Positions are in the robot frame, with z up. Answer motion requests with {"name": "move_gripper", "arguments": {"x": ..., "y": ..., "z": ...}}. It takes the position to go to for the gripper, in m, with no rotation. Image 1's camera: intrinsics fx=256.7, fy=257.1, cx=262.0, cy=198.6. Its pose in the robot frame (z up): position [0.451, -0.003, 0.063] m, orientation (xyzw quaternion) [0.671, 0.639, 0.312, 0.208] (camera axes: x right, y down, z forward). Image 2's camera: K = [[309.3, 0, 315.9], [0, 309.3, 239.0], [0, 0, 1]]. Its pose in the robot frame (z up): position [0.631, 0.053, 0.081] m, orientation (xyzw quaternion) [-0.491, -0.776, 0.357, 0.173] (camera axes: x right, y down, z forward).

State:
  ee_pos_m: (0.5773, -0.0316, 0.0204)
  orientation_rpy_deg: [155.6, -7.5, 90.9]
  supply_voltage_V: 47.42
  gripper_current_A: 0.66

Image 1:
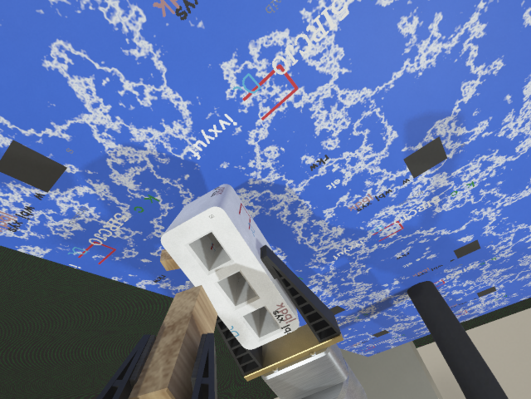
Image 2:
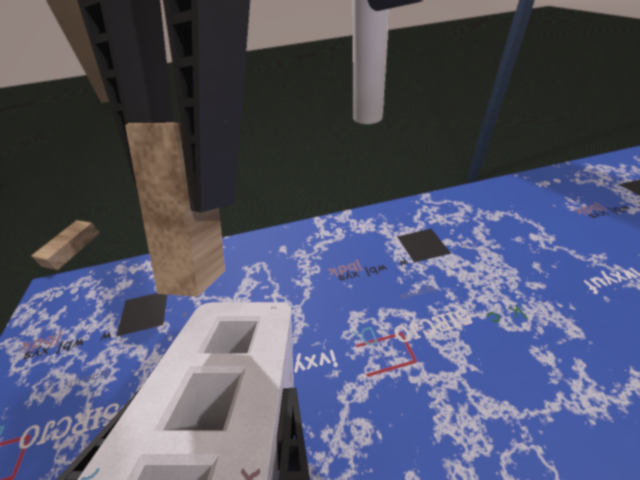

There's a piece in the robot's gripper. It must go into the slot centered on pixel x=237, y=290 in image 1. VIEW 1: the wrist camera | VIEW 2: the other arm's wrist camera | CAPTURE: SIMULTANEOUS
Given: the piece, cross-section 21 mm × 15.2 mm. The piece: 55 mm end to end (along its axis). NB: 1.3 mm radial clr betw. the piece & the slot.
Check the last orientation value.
[155.6, -7.5, 90.9]

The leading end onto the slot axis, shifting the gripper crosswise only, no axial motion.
{"name": "move_gripper", "arguments": {"x": 0.5914, "y": -0.0135, "z": 0.0294}}

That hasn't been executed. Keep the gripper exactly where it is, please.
{"name": "move_gripper", "arguments": {"x": 0.5773, "y": -0.0316, "z": 0.0204}}
